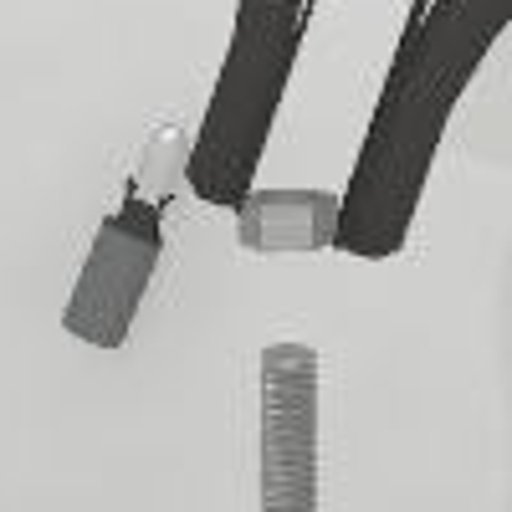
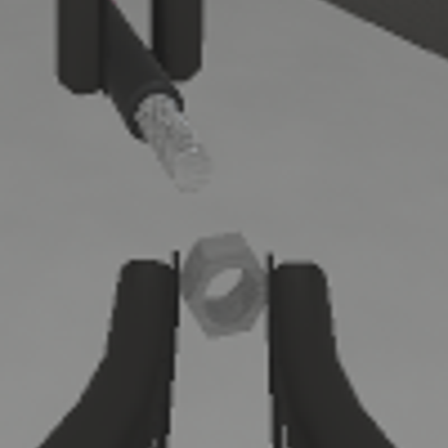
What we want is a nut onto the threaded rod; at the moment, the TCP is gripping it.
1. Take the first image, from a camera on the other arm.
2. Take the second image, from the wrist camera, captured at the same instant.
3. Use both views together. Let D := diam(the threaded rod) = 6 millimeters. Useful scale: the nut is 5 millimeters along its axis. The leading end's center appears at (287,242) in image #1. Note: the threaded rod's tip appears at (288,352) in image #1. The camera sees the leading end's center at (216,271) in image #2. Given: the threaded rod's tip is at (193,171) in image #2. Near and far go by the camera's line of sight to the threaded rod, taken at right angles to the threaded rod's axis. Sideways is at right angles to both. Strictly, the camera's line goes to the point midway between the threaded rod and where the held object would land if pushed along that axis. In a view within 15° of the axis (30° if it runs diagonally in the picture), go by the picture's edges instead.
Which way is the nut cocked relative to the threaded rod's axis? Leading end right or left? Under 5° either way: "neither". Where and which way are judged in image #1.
neither

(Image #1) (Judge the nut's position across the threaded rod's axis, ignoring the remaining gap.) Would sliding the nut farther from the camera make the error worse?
Yes
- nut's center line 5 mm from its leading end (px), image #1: (287,197)
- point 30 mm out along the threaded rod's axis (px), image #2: (276,299)
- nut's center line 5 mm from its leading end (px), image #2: (230,295)
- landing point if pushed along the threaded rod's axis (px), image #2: (194,233)
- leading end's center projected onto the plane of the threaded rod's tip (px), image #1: (287,326)
